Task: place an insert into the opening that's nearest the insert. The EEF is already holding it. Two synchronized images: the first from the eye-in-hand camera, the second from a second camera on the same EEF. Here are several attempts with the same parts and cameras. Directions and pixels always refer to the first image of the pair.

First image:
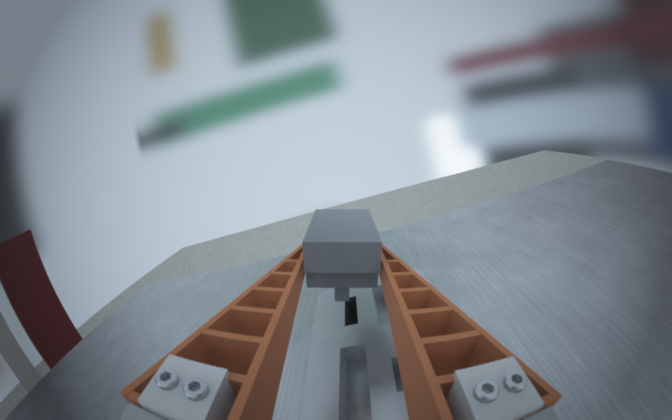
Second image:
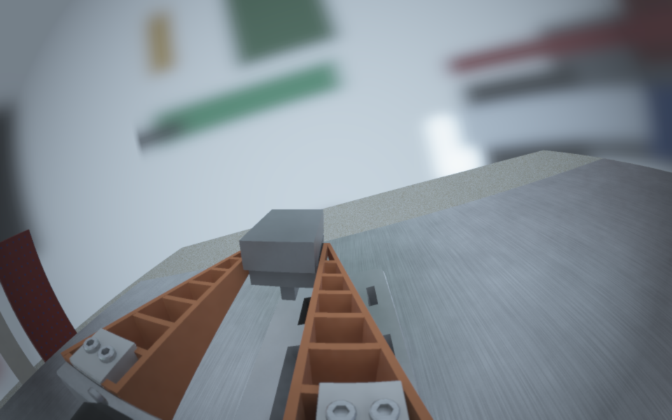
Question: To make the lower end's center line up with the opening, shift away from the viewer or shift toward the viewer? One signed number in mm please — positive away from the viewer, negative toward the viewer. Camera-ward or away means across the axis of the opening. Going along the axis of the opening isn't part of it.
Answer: 7
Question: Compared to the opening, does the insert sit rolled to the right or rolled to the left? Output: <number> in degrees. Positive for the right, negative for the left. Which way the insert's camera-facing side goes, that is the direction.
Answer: 0
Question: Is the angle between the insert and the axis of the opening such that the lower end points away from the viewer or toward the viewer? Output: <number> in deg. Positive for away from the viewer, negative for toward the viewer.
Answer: 3
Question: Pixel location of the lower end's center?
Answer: (342, 287)
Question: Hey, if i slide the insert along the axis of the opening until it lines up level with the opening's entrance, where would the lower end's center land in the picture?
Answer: (351, 315)
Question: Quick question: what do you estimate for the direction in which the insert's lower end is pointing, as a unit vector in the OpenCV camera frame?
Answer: [0.01, 0.97, 0.25]

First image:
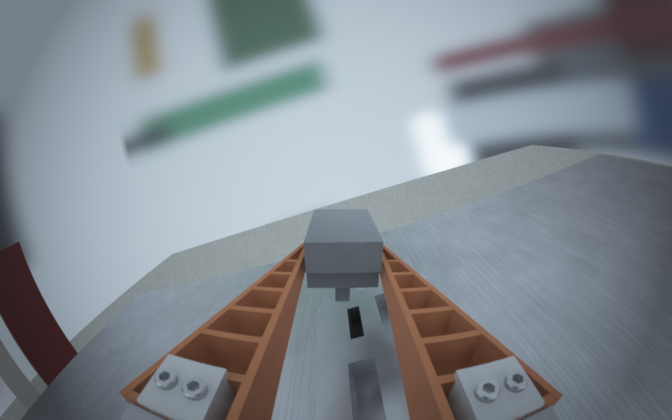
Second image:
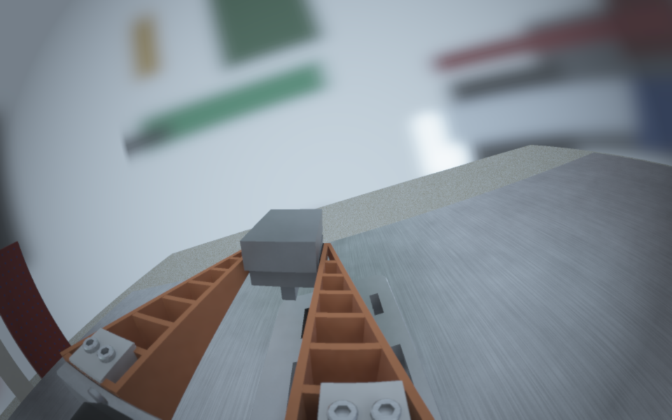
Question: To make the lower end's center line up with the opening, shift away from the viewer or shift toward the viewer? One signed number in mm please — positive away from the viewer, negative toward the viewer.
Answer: -4
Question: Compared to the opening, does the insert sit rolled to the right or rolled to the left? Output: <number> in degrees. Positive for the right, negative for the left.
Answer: -1
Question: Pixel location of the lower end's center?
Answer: (341, 287)
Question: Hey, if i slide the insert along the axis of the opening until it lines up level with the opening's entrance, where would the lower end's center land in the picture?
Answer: (353, 318)
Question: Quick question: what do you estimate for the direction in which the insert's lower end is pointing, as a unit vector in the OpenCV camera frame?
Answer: [0.01, 0.97, 0.25]
